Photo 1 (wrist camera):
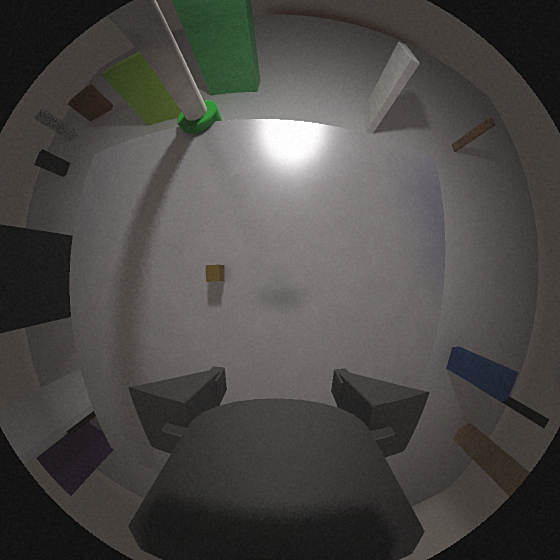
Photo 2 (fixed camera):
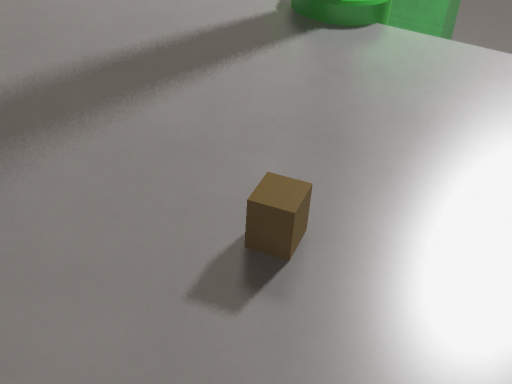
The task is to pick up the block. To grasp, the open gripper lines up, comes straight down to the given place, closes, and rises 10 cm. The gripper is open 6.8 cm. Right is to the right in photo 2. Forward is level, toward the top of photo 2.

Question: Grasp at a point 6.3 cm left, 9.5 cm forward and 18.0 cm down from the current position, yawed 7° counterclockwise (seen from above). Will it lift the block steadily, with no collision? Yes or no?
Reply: Yes
